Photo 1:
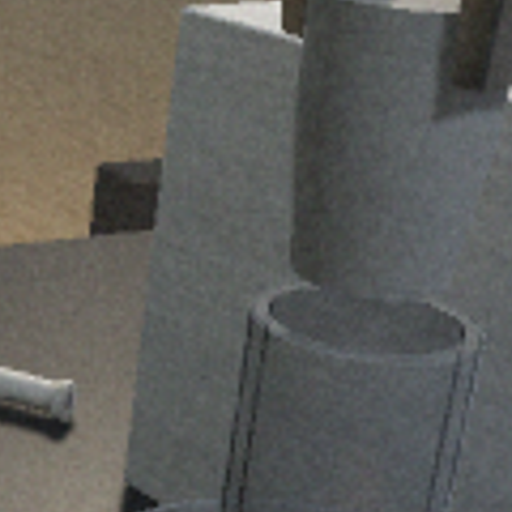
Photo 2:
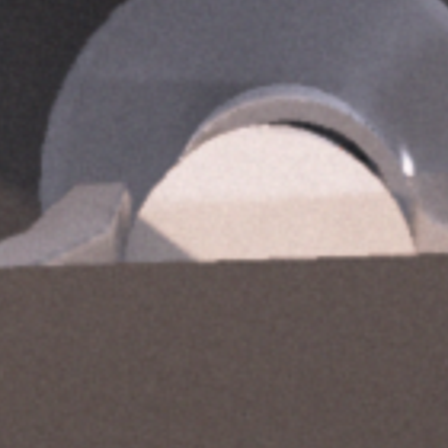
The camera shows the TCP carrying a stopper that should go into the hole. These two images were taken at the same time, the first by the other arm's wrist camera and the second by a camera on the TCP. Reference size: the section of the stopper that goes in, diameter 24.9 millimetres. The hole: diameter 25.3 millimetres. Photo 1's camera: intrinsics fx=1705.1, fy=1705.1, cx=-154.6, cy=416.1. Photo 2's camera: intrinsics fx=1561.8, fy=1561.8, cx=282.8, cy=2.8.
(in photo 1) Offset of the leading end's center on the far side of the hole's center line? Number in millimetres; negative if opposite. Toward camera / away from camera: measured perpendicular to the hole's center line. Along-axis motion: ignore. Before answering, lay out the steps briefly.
Leading end at (368, 274), hole at (365, 318)
Gap along the axis ≈ 5.3 mm
Pushed straight in, it lands at (361, 311)
Its miss has a component of 6.8 px to the far side
Scale that way ≈ 2.43 px/mm
Offset = 6.8 / 2.43 = 2.8 mm
Answer: +2.8
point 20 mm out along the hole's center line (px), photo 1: (392, 171)
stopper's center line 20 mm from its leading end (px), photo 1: (394, 125)
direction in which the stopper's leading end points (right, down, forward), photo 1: [-0.04, 0.91, 0.41]
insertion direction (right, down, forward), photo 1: [-0.05, 0.91, 0.40]
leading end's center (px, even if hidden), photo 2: (267, 222)
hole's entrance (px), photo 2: (289, 228)
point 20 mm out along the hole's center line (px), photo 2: (292, 255)
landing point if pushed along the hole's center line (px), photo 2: (267, 216)
